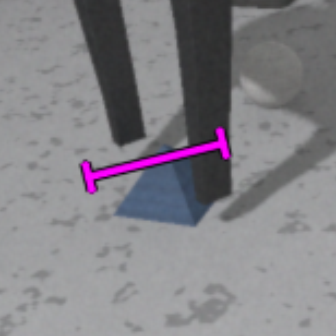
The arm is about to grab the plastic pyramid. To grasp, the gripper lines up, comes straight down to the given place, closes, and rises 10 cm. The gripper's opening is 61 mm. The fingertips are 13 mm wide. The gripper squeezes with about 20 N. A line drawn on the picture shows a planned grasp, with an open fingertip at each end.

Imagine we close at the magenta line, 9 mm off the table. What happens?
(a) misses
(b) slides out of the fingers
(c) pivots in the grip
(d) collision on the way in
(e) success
b
